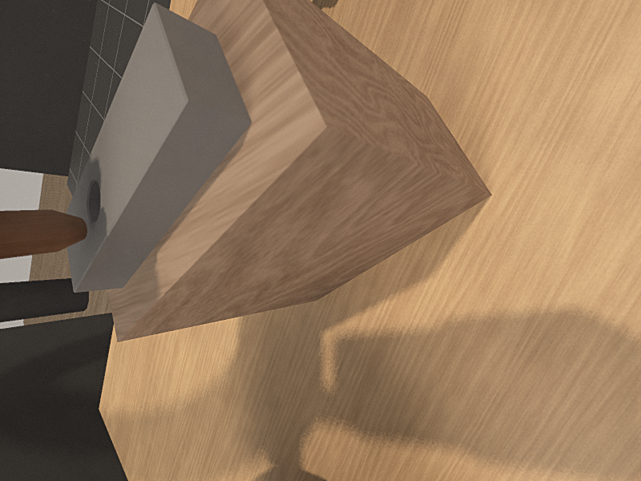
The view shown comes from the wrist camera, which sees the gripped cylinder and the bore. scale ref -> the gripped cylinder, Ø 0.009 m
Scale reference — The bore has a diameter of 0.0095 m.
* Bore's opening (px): (93, 201)
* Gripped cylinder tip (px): (80, 228)
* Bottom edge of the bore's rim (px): (92, 222)
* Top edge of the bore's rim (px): (93, 180)
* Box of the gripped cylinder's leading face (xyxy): [73, 217, 87, 240]
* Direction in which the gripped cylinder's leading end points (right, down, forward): [0.41, -0.11, 0.90]
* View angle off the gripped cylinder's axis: 60.7°
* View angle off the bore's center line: 75.1°
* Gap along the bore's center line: 2 mm
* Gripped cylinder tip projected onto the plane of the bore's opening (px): (91, 229)
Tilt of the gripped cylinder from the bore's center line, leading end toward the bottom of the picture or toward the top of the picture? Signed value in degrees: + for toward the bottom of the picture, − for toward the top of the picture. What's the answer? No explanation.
-5.6
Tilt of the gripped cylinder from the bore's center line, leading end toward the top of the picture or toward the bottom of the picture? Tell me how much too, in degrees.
Up, 5.6°
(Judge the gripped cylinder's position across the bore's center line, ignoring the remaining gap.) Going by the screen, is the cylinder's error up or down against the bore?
The error is down on the screen.
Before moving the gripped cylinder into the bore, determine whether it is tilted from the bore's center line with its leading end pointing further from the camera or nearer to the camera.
Further
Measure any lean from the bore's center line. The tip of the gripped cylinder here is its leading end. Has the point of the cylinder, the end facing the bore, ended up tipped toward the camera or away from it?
Away from it
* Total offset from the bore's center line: 6 mm
